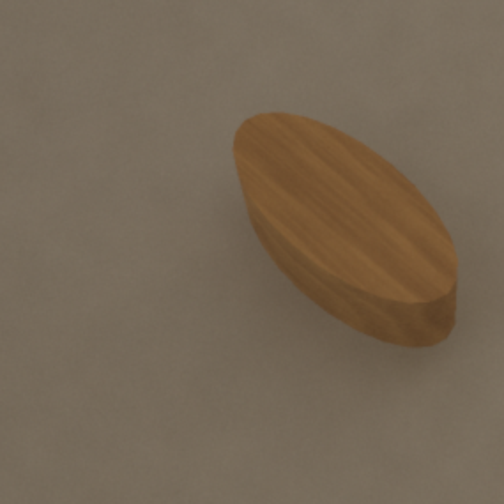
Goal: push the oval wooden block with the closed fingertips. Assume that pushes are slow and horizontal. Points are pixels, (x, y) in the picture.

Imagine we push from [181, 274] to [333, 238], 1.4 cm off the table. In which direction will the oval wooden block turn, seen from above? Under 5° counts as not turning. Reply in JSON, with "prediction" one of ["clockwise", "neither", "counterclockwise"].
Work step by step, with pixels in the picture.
In the picture, it goes mostly right.
The center of mass is at [344, 228]. Projected to the push's height, it's at [345, 233].
The push's line passes through the center of mass.
Pushing right, through the center of mass, slides it with almost no turn.
Answer: {"prediction": "neither"}
